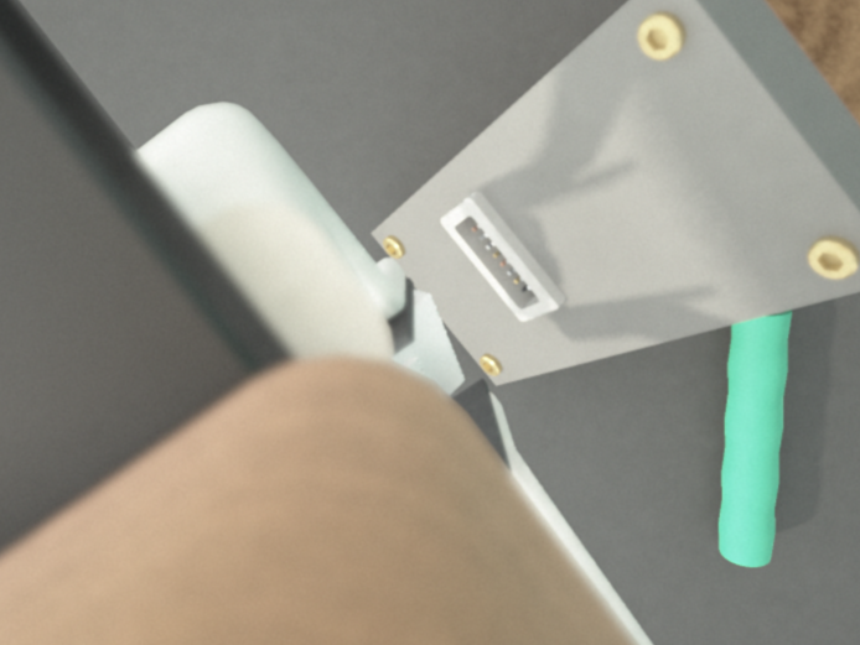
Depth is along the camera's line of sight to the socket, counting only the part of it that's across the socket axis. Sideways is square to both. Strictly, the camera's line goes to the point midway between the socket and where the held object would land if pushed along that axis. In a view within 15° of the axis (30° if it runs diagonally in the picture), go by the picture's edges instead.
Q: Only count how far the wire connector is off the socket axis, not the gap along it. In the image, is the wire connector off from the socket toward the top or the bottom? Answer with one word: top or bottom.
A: bottom
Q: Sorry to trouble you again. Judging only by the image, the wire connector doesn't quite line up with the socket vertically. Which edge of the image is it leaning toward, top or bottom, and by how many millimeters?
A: Bottom, 1.7 mm
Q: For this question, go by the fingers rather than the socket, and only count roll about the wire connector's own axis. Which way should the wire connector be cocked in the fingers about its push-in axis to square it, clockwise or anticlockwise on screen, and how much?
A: anticlockwise, 24°
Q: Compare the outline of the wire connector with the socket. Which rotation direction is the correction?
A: Counterclockwise
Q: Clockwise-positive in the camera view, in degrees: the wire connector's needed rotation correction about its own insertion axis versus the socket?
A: -31°
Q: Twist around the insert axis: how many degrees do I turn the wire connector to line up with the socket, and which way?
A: 31°, counterclockwise
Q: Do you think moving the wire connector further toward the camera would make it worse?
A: No
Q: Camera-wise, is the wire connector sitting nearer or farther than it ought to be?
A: farther
